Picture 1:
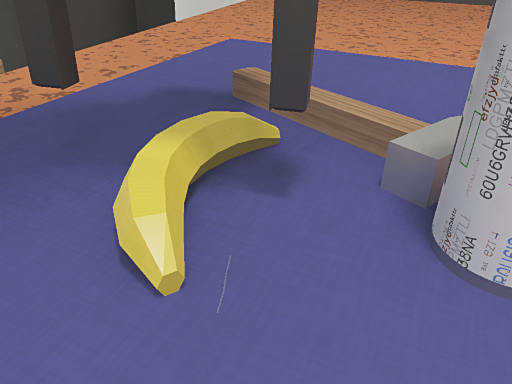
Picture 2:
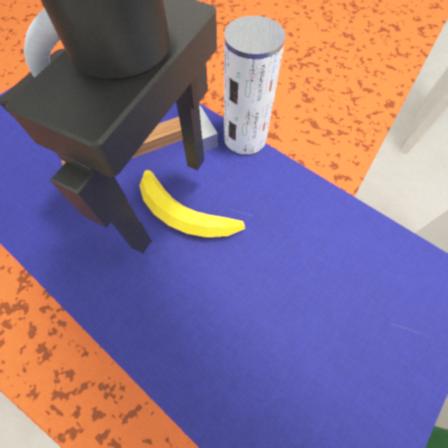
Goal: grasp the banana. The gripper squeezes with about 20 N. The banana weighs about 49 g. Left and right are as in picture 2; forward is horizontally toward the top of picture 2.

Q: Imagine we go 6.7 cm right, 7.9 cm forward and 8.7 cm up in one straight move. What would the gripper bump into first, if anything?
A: The can
